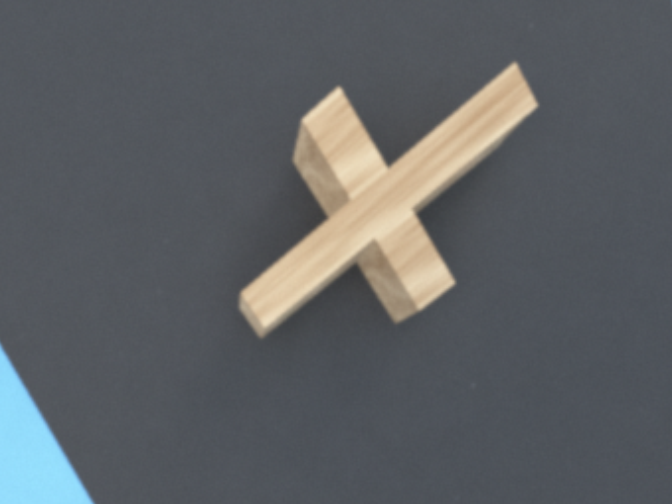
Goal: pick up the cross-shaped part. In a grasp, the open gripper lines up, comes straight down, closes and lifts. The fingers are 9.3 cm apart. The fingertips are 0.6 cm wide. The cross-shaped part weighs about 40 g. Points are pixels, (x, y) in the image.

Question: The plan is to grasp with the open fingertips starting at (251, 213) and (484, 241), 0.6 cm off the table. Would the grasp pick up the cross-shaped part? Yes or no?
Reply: Yes
